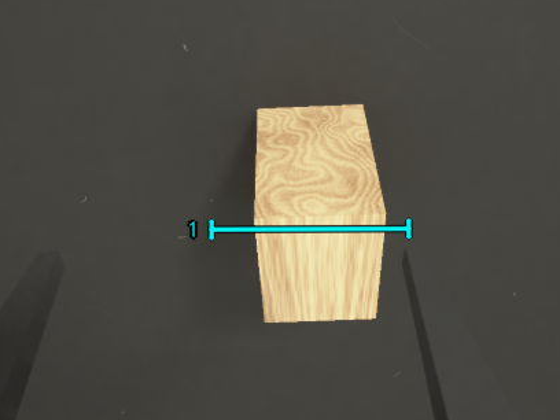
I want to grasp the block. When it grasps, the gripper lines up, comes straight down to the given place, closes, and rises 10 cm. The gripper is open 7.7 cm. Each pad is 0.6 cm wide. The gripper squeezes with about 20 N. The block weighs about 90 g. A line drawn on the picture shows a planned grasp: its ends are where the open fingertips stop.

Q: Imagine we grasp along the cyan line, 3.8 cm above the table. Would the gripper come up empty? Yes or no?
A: No
